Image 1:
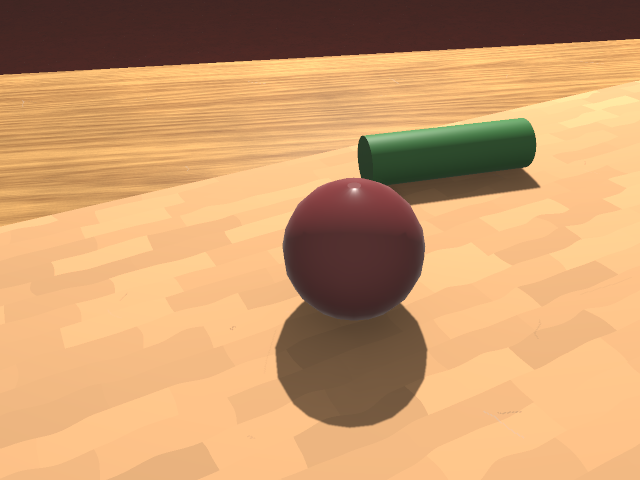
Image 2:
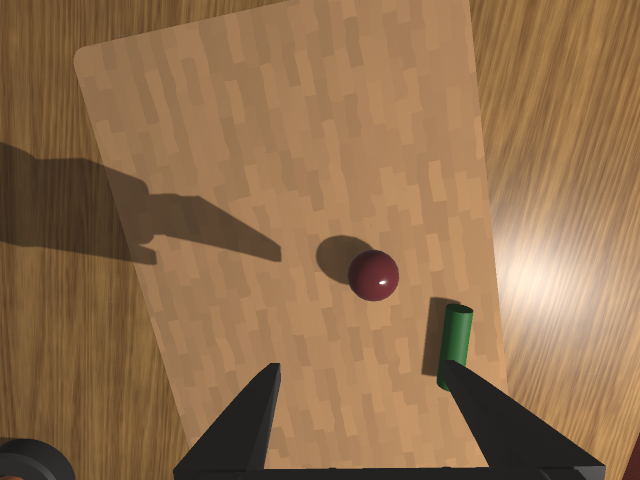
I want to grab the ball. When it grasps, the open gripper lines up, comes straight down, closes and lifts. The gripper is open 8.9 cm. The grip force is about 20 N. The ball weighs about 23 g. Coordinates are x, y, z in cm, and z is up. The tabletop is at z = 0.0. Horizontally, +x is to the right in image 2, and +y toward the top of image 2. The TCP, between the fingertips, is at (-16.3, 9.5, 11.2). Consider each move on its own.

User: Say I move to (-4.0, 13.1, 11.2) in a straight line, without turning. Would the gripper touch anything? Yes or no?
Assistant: No

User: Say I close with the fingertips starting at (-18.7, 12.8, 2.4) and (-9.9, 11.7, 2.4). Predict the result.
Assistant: It's held firmly, and lifts cleanly.

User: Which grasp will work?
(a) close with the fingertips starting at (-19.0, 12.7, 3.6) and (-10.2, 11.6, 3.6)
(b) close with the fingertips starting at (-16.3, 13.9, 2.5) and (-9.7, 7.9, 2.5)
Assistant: (b)

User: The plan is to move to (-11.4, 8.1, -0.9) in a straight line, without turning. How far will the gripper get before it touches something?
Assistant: About 10.3 cm

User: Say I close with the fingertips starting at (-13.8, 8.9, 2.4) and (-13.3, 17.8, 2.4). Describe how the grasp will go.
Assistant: It's held firmly, and lifts cleanly.

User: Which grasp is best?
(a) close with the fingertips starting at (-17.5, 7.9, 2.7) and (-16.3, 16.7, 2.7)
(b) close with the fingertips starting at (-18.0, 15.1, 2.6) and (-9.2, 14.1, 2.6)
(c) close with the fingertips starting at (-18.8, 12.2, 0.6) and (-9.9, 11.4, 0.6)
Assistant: (c)

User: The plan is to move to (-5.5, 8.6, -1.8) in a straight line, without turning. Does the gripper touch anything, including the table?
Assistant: Yes
